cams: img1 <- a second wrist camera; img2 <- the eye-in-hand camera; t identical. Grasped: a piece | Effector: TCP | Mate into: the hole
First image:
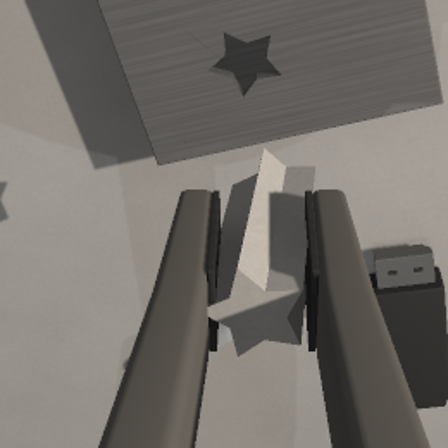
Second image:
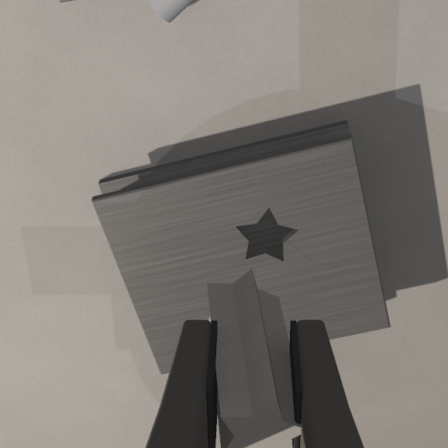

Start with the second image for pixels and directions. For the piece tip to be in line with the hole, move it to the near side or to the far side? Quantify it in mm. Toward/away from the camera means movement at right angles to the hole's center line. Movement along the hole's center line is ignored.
far side, 5.8 mm
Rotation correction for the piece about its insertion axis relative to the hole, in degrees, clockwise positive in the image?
-14
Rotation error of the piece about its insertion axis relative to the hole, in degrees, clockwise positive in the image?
+14
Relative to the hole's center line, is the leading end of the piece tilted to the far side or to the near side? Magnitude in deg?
near side, 5 degrees
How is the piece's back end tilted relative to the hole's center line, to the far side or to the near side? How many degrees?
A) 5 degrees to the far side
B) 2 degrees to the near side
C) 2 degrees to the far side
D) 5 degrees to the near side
A
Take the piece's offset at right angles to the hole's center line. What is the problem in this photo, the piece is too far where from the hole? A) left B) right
A
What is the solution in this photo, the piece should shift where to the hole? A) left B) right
B
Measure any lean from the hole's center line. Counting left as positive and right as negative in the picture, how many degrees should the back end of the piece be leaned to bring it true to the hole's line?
6°
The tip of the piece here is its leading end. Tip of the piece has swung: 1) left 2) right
1
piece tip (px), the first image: (277, 187)
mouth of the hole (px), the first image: (245, 62)
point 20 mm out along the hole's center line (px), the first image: (243, 110)
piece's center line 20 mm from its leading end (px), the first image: (266, 252)
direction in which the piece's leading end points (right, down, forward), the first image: [0.11, -0.43, 0.90]
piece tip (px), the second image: (239, 299)
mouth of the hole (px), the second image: (266, 237)
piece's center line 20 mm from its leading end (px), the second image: (250, 369)
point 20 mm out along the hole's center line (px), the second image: (268, 280)
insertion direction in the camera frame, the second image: [0.00, -0.50, 0.87]
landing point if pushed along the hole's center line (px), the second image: (241, 216)
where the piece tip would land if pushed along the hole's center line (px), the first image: (274, 87)
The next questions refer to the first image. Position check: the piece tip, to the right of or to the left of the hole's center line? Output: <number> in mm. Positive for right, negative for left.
6.0
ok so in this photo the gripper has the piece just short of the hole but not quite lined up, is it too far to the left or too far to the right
too far to the right
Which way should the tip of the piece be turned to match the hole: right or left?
Left
